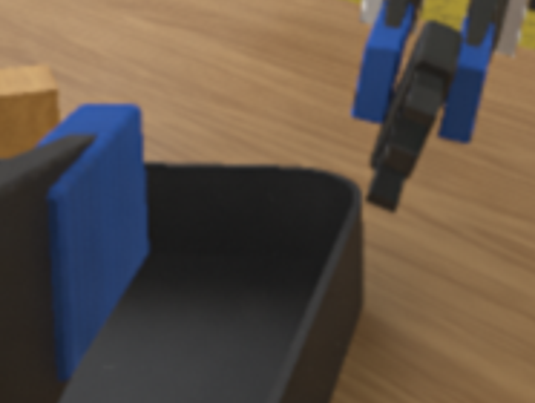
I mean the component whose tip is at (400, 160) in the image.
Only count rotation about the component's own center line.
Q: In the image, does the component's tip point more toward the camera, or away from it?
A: toward
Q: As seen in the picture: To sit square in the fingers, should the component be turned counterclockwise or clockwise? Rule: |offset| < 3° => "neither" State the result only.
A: counterclockwise
